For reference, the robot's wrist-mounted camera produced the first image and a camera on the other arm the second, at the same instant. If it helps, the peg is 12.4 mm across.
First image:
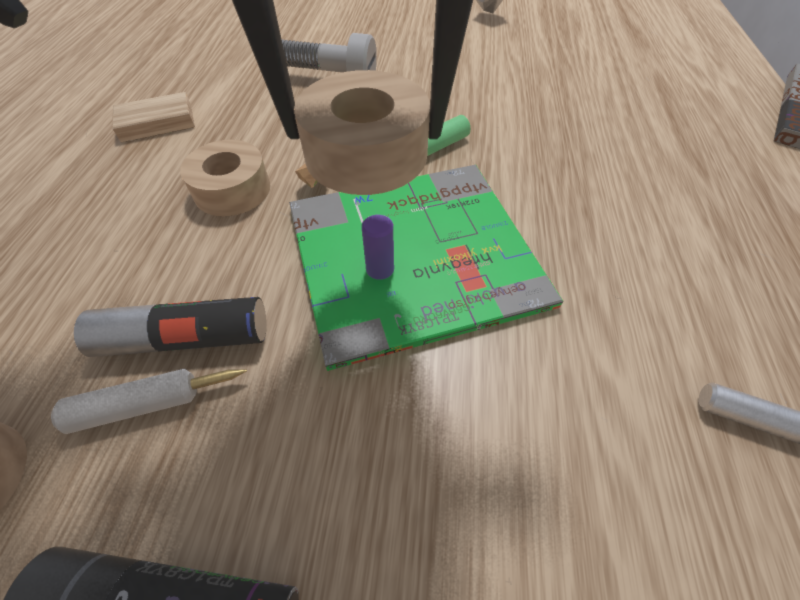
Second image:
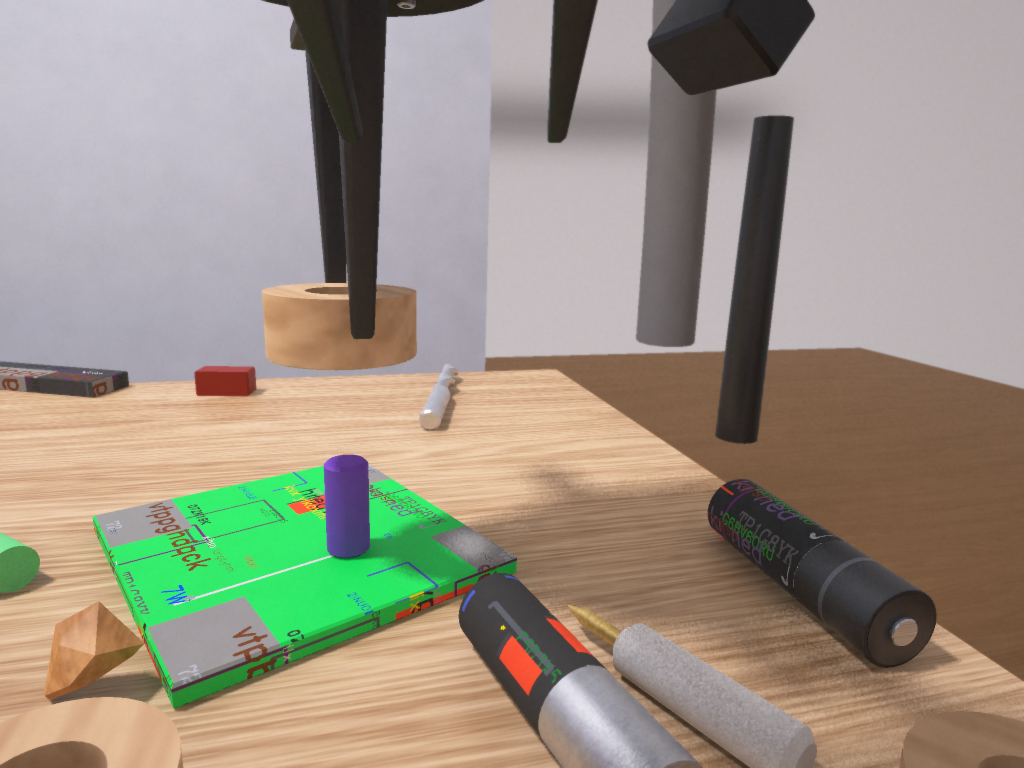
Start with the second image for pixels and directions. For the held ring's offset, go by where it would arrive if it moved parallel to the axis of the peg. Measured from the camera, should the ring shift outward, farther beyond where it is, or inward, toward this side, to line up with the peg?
Outward

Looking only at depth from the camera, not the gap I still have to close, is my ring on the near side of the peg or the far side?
It's on the near side.

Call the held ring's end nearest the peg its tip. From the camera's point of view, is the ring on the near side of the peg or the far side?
The near side.
